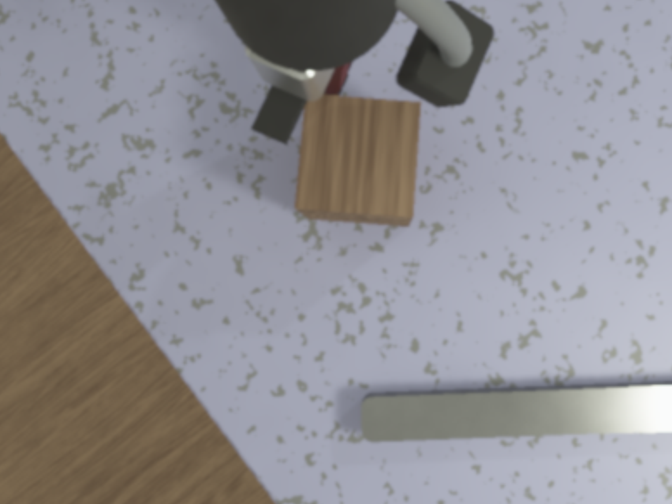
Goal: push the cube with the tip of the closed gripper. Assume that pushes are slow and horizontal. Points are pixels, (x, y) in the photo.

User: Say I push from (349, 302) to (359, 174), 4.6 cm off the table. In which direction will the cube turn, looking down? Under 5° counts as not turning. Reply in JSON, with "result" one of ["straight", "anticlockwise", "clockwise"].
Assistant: {"result": "straight"}

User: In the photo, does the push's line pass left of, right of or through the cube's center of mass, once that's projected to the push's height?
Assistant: Through it

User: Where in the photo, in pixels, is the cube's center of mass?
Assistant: (360, 165)

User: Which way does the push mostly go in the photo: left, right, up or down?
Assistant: up
